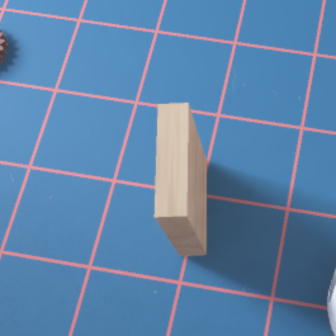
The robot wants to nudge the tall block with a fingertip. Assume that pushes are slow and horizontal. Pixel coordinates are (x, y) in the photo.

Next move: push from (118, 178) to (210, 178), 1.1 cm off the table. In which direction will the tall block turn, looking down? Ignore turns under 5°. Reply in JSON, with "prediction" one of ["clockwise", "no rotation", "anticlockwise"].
{"prediction": "clockwise"}

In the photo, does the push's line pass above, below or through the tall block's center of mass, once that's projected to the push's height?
Above it

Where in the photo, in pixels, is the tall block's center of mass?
(183, 185)
